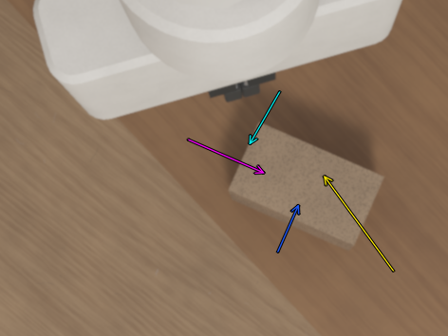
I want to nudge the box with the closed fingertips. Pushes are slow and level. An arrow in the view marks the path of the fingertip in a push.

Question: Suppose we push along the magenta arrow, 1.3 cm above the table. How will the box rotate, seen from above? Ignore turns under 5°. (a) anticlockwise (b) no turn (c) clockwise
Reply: b
